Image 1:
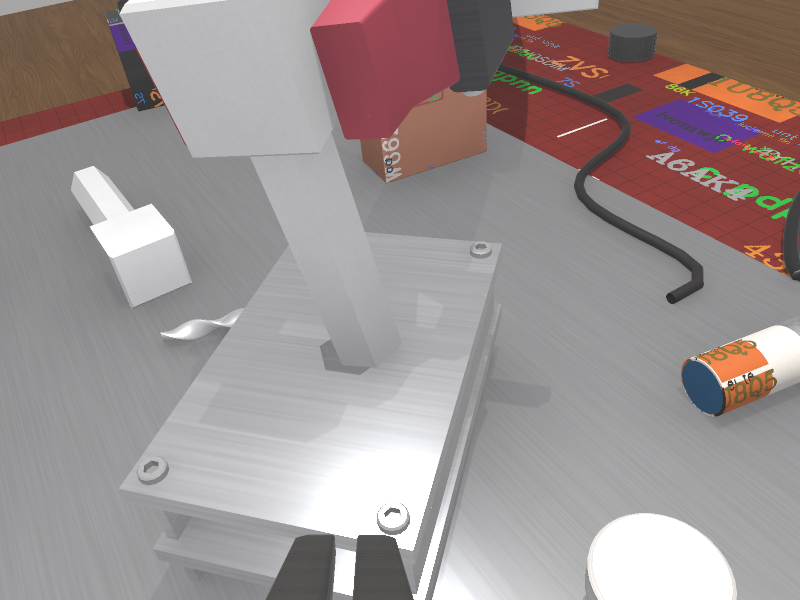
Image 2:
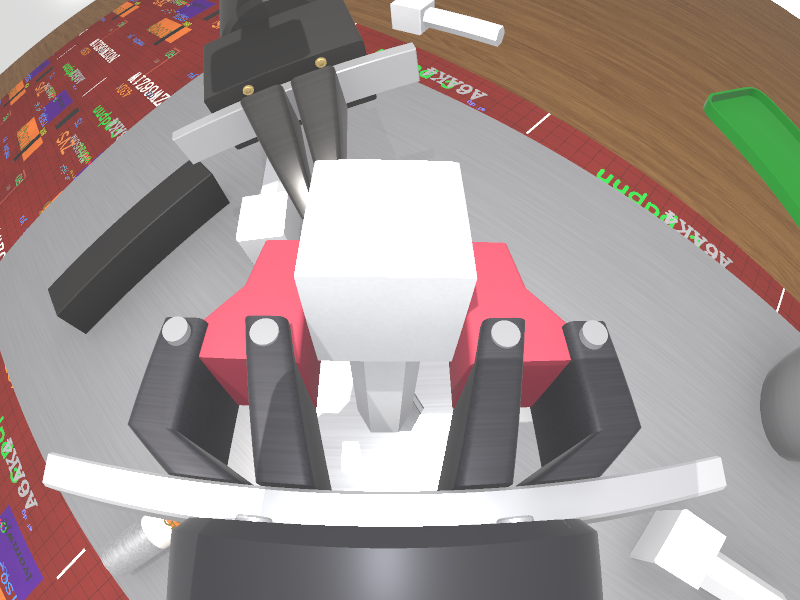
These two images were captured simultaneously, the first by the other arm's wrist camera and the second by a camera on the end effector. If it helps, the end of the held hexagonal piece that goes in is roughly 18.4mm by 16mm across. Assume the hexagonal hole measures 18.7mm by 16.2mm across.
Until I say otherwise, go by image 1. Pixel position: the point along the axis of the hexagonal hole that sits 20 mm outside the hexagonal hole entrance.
[342, 290]
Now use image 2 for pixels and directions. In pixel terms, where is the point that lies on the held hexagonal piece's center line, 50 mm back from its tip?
[384, 342]
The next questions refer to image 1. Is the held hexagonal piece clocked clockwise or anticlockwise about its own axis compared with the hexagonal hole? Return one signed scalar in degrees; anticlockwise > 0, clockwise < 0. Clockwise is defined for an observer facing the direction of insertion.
0.0
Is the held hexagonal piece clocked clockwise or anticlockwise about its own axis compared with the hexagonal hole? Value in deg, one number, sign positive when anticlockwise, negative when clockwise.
0.0
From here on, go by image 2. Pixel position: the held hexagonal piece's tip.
[384, 410]
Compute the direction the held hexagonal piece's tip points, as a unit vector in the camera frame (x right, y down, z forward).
[-0.03, 0.55, 0.83]
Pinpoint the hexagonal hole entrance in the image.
[397, 408]
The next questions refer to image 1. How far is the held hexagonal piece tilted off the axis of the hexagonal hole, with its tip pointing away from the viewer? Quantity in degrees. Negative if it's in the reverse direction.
5.0
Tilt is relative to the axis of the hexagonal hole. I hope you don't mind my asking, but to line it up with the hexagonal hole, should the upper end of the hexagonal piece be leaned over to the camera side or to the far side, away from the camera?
Far side
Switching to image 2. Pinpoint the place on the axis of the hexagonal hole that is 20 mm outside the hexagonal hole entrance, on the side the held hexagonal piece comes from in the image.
[392, 396]
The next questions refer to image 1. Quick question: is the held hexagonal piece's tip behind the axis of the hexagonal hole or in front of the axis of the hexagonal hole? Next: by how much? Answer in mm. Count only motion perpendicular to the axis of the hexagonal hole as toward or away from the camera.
In front, 0.8 mm
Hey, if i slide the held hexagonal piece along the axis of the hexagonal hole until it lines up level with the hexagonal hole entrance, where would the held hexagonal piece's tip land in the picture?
[369, 349]
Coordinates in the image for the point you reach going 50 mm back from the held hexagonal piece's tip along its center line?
[307, 185]
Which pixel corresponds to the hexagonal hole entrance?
[353, 350]
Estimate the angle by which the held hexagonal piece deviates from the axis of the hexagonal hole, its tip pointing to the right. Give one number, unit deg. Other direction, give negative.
8.5
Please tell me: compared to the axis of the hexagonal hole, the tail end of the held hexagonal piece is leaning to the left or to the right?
Left
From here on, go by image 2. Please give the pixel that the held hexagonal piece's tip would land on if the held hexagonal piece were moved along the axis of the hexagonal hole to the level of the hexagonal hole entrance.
[385, 411]
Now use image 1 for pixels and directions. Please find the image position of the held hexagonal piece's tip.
[368, 341]
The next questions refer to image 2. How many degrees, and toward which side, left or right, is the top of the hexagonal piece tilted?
5.5 degrees, right
